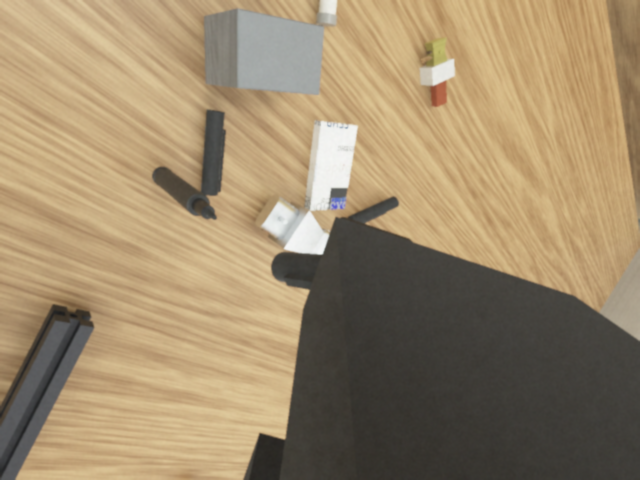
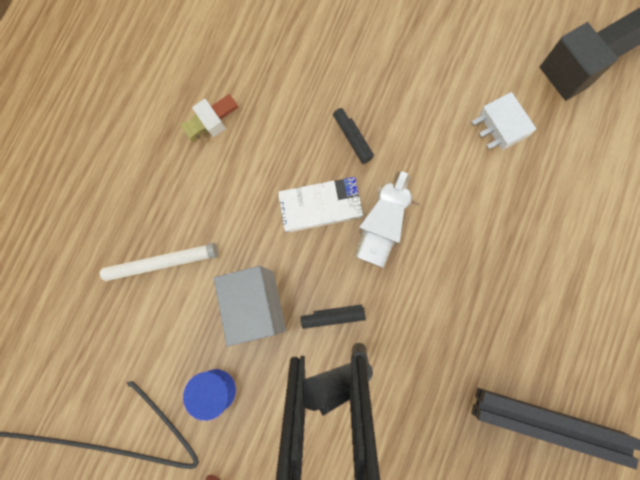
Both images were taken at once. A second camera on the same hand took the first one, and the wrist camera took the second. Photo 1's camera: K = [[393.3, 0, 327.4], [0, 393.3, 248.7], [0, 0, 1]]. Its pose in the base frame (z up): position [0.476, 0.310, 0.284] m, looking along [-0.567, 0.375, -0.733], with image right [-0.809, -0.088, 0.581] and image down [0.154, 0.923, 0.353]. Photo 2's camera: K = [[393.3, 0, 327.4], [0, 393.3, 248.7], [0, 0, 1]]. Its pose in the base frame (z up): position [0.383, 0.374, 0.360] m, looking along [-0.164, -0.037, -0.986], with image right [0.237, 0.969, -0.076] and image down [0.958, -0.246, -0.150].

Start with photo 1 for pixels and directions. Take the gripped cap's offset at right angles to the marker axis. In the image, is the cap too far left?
No
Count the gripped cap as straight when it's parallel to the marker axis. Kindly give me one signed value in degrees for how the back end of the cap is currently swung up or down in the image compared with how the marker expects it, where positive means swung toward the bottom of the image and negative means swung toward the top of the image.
-18°
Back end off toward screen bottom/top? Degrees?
Toward screen top, 18°
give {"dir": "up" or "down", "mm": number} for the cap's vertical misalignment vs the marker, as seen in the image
{"dir": "down", "mm": 2.4}
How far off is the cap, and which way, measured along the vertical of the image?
2.4 mm toward the bottom
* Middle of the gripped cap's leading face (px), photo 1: (283, 266)
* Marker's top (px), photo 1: (214, 217)
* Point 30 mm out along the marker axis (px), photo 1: (243, 240)
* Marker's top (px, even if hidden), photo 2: (359, 365)
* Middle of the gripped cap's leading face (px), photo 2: (361, 371)
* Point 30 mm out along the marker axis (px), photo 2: (359, 373)
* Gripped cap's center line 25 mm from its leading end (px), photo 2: (341, 380)
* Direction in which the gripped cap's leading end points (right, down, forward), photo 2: [0.40, 0.14, 0.91]
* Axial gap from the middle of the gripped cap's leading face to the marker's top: 53.9 mm
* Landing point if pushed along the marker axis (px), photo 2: (360, 357)
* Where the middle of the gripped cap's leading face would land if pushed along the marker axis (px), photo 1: (224, 220)
